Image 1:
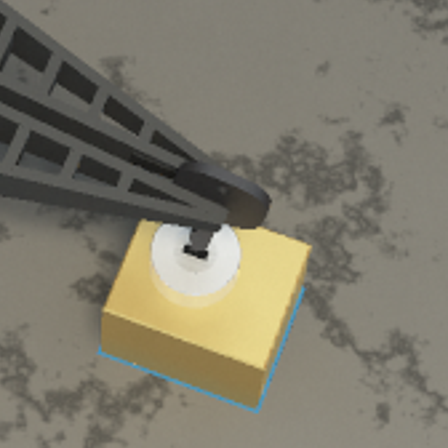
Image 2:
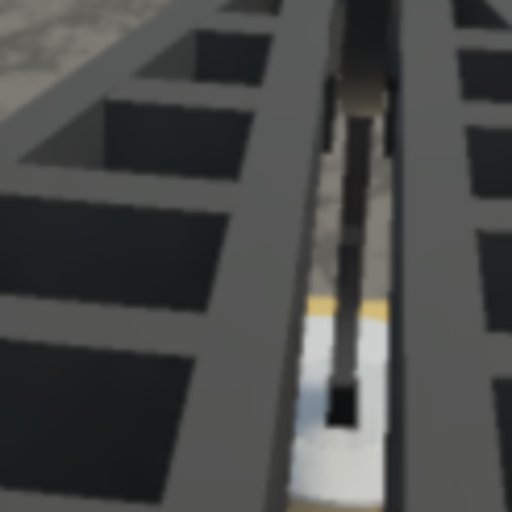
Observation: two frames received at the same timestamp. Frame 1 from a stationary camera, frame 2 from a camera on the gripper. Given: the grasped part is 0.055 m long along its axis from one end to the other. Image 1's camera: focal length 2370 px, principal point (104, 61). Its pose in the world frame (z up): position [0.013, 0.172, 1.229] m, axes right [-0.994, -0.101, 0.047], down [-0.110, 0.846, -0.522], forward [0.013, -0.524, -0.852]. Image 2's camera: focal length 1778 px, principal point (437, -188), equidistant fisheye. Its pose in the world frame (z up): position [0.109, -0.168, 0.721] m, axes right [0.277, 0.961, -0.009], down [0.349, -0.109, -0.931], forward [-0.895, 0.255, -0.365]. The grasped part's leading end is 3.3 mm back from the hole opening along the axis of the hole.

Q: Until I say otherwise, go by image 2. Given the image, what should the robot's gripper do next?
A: Swing the grasped part's tail end 7° closer to the camera, pivoting on its leading end. Move the grasped part 0.6 mm farther from the camera. Then slide it straight in.
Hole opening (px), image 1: (195, 252)
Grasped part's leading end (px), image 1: (194, 246)
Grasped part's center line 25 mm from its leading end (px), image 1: (209, 216)
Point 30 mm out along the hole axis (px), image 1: (200, 213)
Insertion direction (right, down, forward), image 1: [-0.01, 0.43, 0.90]
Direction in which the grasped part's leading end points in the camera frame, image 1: [-0.14, 0.40, 0.90]
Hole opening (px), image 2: (343, 402)
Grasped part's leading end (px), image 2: (343, 379)
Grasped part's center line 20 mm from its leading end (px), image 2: (356, 175)
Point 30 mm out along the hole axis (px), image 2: (369, 118)
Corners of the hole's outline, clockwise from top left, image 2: (327, 375), (360, 377), (359, 431), (324, 428)
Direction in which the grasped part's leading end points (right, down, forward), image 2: [-0.08, 0.97, 0.24]
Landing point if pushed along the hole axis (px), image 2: (340, 407)
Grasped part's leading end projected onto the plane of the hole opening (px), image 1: (193, 250)
